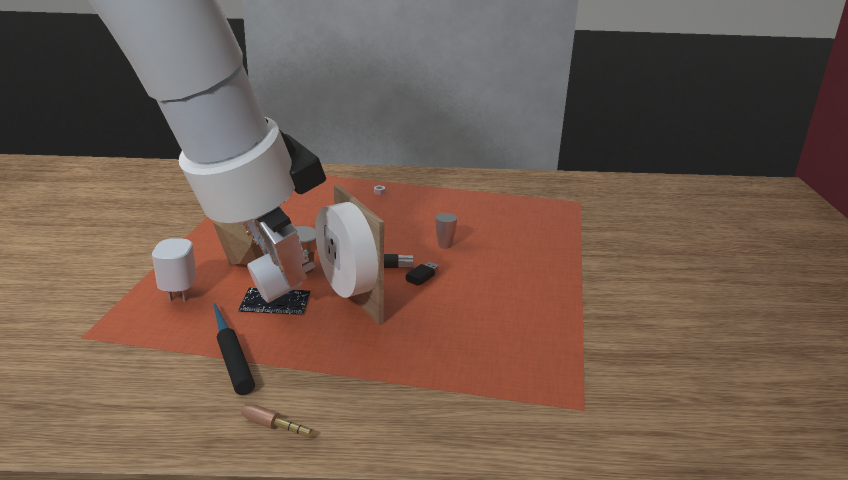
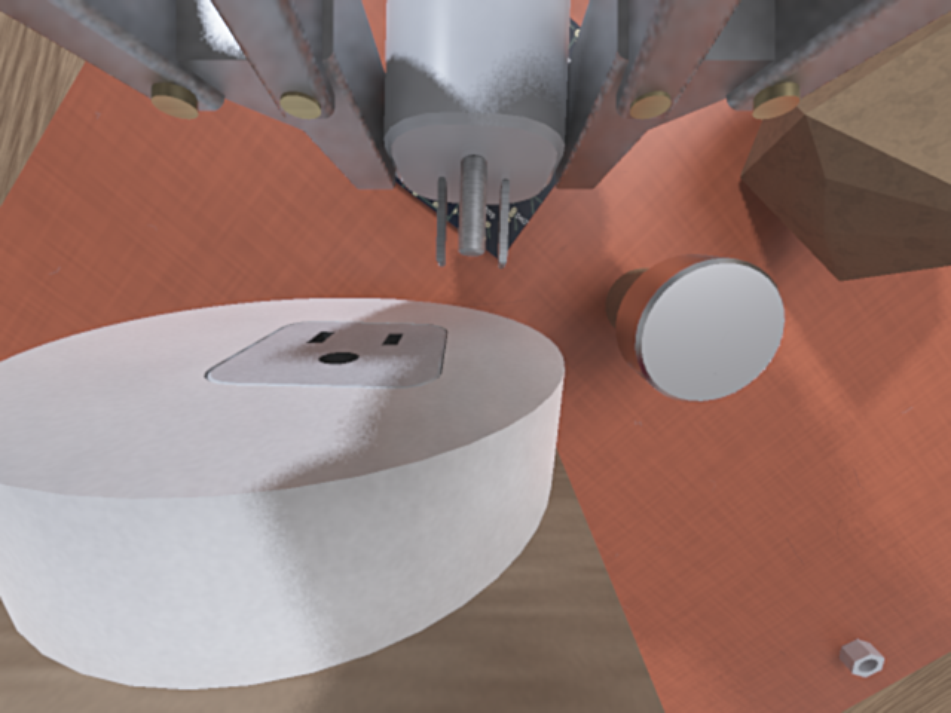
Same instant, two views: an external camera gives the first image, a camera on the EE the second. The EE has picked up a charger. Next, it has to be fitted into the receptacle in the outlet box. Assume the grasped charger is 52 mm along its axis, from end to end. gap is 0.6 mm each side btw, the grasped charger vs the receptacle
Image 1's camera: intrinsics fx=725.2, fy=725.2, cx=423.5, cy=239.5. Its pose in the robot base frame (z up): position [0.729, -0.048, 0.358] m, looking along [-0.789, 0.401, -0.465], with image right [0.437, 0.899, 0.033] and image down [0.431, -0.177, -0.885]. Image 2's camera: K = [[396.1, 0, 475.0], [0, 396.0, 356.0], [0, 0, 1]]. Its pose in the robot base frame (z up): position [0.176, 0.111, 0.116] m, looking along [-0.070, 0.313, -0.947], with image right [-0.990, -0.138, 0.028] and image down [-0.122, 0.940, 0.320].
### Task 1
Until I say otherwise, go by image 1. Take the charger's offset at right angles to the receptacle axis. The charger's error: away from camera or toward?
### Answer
Away from the camera.
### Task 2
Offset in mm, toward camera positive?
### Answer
-25.2 mm
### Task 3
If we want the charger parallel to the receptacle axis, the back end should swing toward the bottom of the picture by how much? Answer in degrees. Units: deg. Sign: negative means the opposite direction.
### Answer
-13
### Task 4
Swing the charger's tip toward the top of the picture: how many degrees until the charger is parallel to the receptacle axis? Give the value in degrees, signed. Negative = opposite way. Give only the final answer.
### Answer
-13
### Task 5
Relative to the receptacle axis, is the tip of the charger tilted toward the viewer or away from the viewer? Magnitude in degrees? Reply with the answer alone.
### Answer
8 degrees toward
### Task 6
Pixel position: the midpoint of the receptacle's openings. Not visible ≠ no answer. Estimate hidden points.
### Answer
(332, 247)
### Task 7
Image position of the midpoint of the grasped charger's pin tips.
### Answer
(309, 256)
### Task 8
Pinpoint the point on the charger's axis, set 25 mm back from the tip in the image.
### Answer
(284, 269)
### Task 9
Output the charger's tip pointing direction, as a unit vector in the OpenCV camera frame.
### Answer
[0.83, -0.45, 0.33]
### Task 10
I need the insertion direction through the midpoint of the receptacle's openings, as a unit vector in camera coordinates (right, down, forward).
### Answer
[0.85, -0.22, 0.48]
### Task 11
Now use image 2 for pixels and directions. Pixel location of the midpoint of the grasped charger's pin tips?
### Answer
(471, 260)
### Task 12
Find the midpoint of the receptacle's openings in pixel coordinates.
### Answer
(349, 346)
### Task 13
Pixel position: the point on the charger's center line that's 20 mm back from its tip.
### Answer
(474, 155)
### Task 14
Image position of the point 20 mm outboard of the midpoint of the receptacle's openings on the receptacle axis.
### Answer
(341, 219)
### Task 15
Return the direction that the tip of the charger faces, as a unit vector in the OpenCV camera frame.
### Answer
[-0.03, 1.00, 0.05]
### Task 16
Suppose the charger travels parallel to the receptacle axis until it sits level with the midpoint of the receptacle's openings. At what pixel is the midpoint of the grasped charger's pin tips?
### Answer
(469, 327)
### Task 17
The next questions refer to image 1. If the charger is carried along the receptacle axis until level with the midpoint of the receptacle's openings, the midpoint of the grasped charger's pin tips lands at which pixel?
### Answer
(322, 253)
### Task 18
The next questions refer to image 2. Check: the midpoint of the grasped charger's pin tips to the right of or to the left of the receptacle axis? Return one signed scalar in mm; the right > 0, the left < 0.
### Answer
21.8
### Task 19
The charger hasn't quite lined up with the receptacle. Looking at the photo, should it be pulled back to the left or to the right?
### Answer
It should be pulled back to the left.
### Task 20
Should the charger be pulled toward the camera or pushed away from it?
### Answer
pulled
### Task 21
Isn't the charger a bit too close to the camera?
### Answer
No
